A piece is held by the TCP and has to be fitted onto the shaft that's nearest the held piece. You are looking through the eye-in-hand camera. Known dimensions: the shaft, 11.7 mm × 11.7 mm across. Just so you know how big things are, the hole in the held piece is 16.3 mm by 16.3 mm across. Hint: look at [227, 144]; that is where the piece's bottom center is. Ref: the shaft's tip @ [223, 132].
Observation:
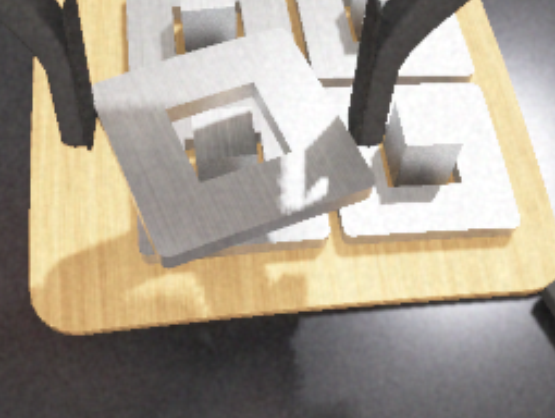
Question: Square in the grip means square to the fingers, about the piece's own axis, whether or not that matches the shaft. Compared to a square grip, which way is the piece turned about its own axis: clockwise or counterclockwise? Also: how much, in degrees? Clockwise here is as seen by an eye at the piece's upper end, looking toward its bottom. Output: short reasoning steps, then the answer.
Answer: Across its bottom, its midline runs from [123, 180] to [326, 113]
Square in the fingers, that would run from [117, 146] to [337, 146]
So it's rolled about 22° counterclockwise
Final answer: counterclockwise, 22°

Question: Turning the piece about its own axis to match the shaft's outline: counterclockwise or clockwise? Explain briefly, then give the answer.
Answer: Across its bottom, its midline runs from [123, 180] to [326, 113]
Matched to the shaft, that would run from [117, 154] to [336, 138]
So it's rolled about 17° counterclockwise
Final answer: clockwise

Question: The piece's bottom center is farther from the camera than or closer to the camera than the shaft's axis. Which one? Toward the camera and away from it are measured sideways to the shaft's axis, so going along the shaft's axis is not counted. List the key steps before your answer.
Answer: Bottom at [227, 144], shaft at [223, 132]
Gap along the axis ≈ 11.8 mm
Pushed straight on, it lands at [229, 180]
Its miss has a component of 47.6 px closer to the camera
Scale that way ≈ 4.31 px/mm
Offset = 47.6 / 4.31 = 11.0 mm
Final answer: closer

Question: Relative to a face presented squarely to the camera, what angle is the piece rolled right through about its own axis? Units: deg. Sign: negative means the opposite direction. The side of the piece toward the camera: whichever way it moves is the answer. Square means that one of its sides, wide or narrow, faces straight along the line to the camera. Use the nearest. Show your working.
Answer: Across its bottom, its midline runs from [123, 180] to [326, 113]
Square to the camera, that would run from [117, 144] to [337, 147]
So it's rolled about 23° right
Final answer: 23

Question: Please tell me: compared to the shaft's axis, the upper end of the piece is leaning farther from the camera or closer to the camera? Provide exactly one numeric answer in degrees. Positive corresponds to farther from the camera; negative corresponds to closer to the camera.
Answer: 0

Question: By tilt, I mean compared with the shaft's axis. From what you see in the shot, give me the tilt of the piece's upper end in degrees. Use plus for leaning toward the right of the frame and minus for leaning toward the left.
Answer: 2°

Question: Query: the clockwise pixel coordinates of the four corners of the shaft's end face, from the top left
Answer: [191, 112], [250, 106], [257, 154], [195, 160]

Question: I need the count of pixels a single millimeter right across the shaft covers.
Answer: 5.2
